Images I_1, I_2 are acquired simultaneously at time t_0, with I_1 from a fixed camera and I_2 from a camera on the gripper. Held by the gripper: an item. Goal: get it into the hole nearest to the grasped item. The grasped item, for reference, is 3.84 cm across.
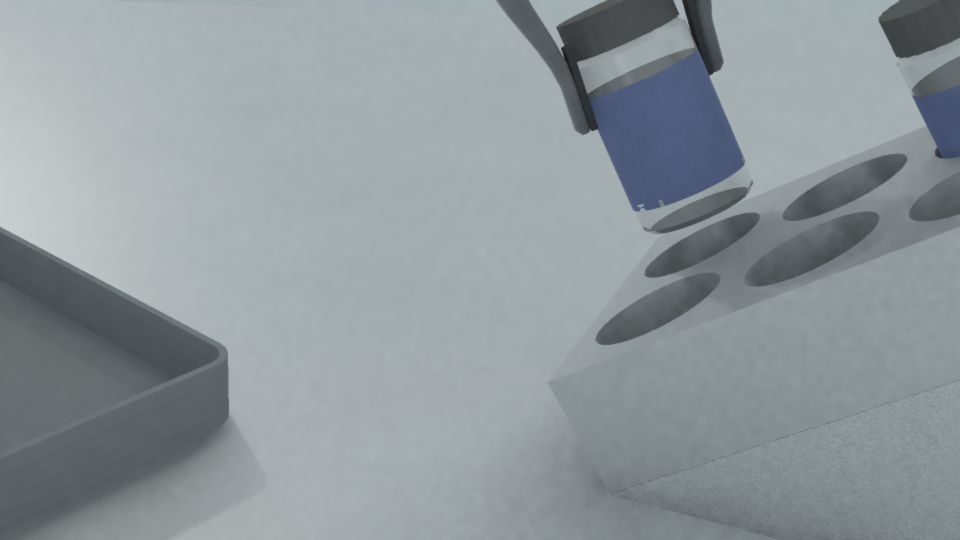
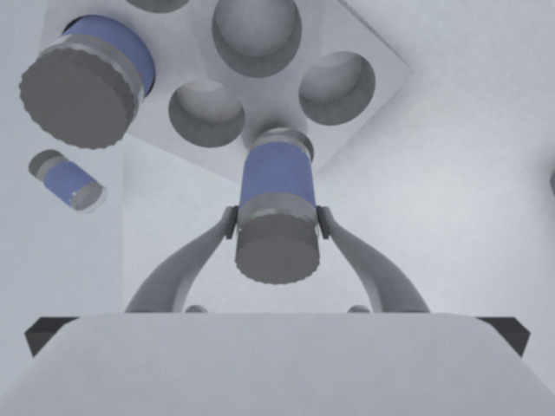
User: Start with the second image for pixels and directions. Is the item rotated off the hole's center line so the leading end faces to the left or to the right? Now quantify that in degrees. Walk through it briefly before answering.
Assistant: Leading end at (277, 160)
50 mm back along its center line: (277, 224)
If it were straight, that would be at (285, 225)
The difference has a component of 8.0 px to the left
At about 2.1 px/mm, that's 8.0 / 2.1 = 3.8 mm
Its back end leans asin(3.8 / 50) = 4° that way, so its leading end points to the right
Final answer: 4 degrees right
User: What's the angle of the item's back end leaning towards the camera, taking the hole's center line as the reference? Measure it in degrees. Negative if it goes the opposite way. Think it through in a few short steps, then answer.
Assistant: If it were straight, the item would be seen about 38° from end-on
It's seen about 37° from end-on
Its back end leans 38 - 37 = 1° nearer to the camera, so its leading end points further from the camera
Final answer: +1
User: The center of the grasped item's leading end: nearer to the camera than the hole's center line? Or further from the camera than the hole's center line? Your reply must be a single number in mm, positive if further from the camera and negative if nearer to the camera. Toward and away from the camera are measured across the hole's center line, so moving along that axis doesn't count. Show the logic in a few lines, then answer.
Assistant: The second image: leading end at (277, 160), hole at (281, 156)
The first image: leading end at (699, 210), hole at (701, 244)
Let g be the gap along the axis, d the offset away from the second image's camera, and s the offset to the right in the second image
s ≈ -2.6 mm
In the second image it looks 1.9 mm out along the axis: 0.6 g + 0.8 d + 0.01 s = 1.9
In the first image it looks 10.0 mm out along the axis: 0.97 g + 0.22 d - 0.07 s = 10.0
Solving: g = 11.5 mm, d = -6.2 mm
Final answer: -6.2
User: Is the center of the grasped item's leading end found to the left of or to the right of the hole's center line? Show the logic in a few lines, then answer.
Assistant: Leading end at (277, 160), hole at (281, 156)
Gap along the axis ≈ 11.4 mm
Pushed straight in, it lands at (276, 149)
Its miss has a component of 4.3 px to the left
Scale that way ≈ 1.62 px/mm
Offset = 4.3 / 1.62 = 2.7 mm
Final answer: left
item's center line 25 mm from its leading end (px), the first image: (668, 138)
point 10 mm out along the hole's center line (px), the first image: (687, 217)
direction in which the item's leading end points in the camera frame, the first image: [0.41, 0.89, 0.18]
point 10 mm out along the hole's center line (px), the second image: (282, 166)
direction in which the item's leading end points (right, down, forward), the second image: [0.00, -0.72, 0.70]
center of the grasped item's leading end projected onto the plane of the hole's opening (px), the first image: (715, 241)
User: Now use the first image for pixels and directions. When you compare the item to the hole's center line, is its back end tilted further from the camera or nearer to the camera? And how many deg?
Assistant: 1 degree further
